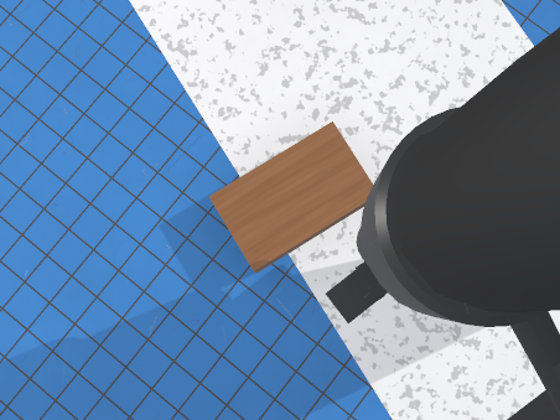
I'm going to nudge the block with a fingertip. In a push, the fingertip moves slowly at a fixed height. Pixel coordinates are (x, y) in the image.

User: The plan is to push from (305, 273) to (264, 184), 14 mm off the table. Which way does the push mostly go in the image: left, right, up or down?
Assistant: up

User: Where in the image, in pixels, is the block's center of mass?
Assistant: (294, 198)

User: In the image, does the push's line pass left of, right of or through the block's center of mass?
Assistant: Left of it

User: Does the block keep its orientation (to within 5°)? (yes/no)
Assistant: no
